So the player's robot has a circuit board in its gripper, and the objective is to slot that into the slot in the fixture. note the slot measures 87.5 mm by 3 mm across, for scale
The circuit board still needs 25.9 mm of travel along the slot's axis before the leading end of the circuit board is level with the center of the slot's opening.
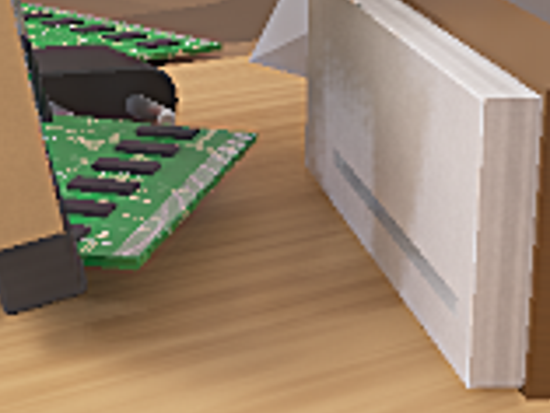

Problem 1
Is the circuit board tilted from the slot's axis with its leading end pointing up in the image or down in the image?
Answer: Down
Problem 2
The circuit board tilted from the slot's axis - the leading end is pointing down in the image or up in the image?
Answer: Down
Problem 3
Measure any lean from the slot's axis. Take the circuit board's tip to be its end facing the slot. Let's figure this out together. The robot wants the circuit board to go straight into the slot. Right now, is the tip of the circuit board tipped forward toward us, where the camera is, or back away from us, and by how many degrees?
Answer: Forward toward us, 19 degrees.
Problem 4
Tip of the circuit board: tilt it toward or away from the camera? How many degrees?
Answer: Away, 19°
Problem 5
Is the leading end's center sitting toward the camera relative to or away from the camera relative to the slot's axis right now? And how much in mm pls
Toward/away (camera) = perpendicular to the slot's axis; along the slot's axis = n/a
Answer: Unclear from this view: probably between 10 mm away and 21 mm away. A closer look or another angle would help.
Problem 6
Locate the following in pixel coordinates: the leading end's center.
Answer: [206, 192]
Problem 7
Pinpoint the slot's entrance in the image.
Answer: [386, 221]
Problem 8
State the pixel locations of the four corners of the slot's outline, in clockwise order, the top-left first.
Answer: [335, 149], [456, 295], [455, 317], [334, 165]
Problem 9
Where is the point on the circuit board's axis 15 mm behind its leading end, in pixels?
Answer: [116, 183]
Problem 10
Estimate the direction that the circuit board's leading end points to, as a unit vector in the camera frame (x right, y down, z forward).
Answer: [0.98, 0.10, -0.16]
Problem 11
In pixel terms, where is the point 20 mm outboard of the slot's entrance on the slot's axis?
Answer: [258, 224]
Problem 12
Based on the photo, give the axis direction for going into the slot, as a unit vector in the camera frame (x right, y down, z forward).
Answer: [0.99, -0.03, 0.16]
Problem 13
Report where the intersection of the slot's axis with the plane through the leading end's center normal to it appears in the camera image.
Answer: [220, 224]
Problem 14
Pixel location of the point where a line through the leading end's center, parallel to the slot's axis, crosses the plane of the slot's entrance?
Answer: [363, 189]
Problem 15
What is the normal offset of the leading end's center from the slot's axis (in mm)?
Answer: 18
